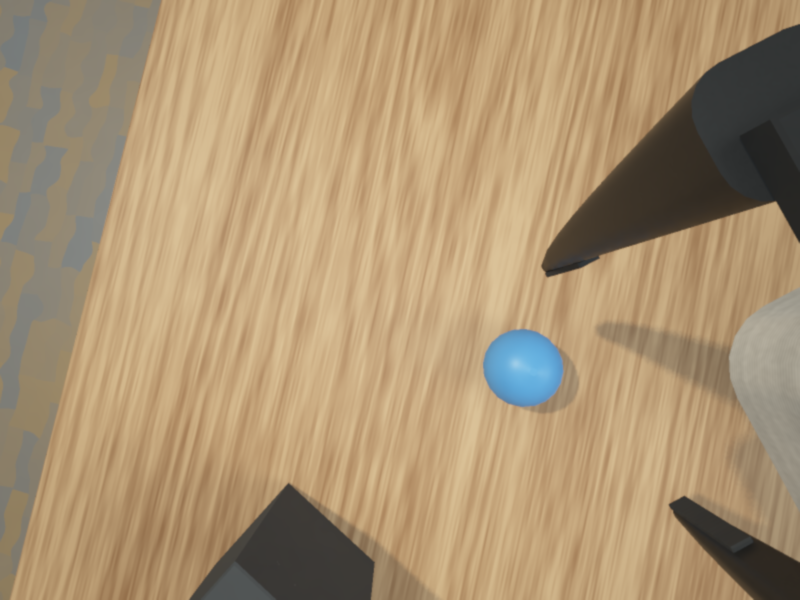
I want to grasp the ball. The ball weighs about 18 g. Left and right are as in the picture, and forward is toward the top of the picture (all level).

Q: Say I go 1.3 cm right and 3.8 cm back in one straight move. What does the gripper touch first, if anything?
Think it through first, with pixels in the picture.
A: Path of the gripper's tip: (614, 385) to (651, 488)
Height above the table: 8.0 cm to 8.0 cm
Nothing is in the way.
Answer: Nothing
